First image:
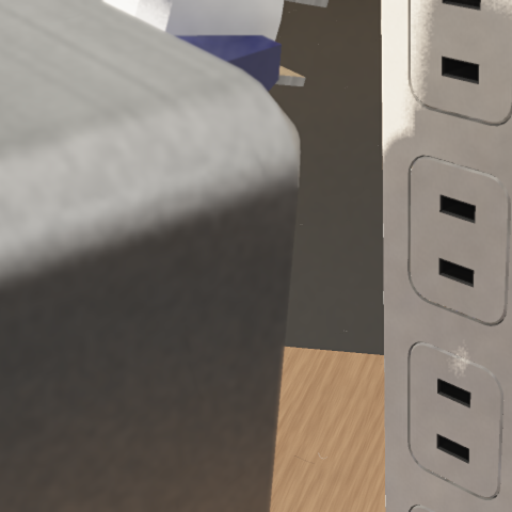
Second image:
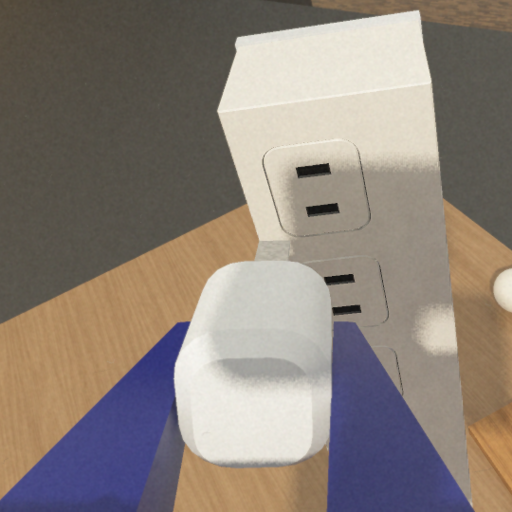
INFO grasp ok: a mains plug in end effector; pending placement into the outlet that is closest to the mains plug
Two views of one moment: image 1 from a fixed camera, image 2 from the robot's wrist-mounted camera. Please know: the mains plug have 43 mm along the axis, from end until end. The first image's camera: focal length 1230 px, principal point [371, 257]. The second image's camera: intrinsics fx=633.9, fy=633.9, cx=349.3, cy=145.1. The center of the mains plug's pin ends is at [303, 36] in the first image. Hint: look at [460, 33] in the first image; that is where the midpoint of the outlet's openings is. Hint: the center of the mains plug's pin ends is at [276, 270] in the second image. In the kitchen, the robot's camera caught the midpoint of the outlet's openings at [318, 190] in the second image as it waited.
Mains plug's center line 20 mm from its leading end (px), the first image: [212, 24]
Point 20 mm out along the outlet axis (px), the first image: [381, 57]
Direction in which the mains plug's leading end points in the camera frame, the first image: [0.60, -0.05, 0.80]
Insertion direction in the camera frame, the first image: [0.68, -0.31, 0.66]
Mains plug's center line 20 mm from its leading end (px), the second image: [267, 325]
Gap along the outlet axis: 30.4 mm
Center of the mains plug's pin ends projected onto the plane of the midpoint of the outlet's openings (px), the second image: [287, 181]
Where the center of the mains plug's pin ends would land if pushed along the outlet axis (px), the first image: [430, 3]

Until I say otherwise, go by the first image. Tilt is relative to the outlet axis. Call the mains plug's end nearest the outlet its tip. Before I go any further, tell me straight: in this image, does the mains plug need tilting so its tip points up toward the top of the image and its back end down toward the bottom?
Yes

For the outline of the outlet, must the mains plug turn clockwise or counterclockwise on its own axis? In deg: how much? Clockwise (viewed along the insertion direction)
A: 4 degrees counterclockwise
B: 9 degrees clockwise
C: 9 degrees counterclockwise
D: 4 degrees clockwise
C

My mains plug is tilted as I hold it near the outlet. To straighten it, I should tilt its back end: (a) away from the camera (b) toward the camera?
a

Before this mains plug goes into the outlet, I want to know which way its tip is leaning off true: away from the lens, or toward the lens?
Away from the lens

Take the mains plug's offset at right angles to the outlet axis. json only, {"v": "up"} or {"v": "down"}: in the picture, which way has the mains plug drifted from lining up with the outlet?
{"v": "up"}

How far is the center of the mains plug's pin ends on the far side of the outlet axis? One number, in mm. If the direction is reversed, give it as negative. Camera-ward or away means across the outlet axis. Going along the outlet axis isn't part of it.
5.0

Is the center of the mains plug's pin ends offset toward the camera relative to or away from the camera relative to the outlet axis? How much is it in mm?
5.0 mm away

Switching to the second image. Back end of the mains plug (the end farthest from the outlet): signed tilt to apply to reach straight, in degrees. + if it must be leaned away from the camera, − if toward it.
17°

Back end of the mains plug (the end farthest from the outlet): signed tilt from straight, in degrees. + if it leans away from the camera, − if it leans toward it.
-17°
